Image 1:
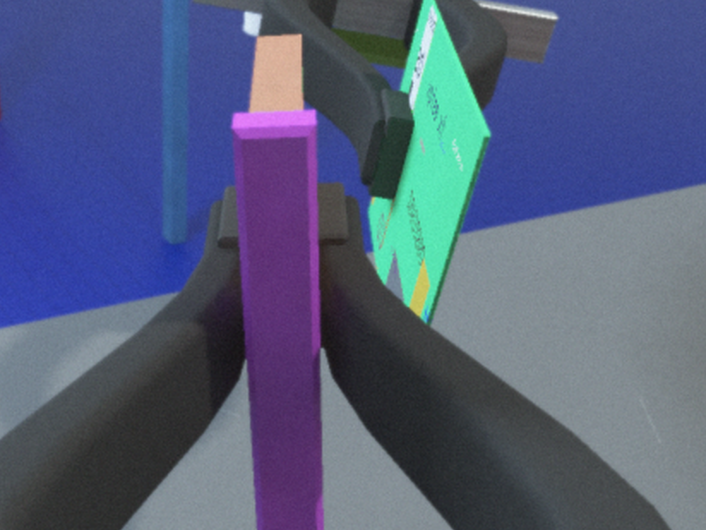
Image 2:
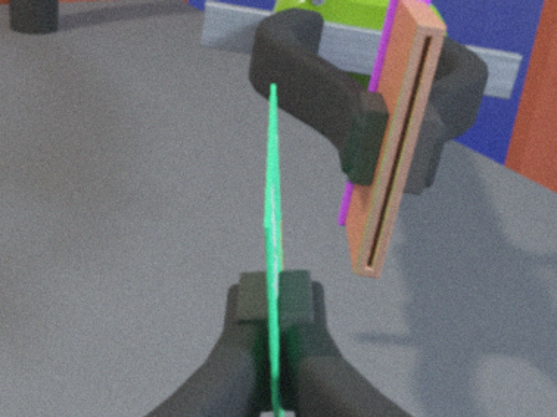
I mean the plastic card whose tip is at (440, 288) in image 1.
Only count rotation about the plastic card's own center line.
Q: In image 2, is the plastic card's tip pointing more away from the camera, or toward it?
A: away
